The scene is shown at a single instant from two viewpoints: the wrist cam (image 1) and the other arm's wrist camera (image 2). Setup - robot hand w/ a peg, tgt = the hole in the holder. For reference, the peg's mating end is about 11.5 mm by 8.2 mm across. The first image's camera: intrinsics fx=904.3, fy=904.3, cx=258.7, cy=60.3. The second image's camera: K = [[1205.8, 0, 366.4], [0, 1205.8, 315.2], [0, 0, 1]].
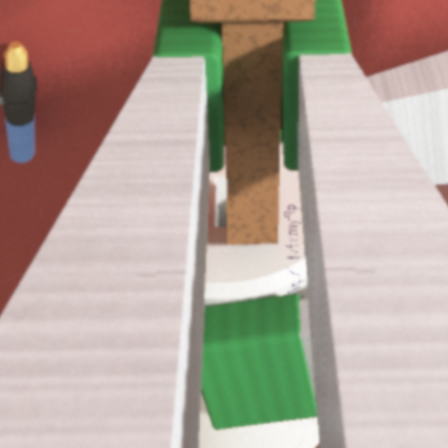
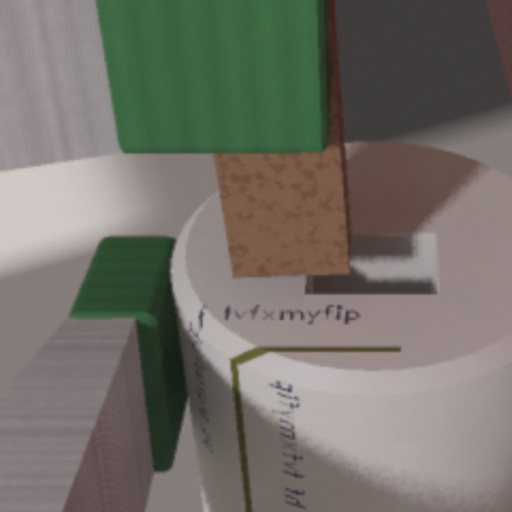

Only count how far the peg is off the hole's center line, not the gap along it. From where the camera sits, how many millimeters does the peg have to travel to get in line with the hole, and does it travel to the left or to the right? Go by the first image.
1.5 mm, to the left
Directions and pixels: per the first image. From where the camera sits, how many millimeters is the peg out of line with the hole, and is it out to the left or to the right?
1.5 mm, to the right
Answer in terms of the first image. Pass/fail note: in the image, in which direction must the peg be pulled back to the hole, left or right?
Left
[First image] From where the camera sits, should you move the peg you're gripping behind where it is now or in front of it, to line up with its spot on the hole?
Behind
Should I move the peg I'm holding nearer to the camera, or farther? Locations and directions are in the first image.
I should move it farther.
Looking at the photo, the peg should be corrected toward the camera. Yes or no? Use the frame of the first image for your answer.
No
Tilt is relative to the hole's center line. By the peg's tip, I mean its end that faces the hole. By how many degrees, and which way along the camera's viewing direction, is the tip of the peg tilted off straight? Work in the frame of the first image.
3° away from the camera
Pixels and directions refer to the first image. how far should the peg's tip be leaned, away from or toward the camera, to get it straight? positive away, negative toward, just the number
-3°
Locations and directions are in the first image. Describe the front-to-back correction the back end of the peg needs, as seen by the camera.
Leaning away from the camera
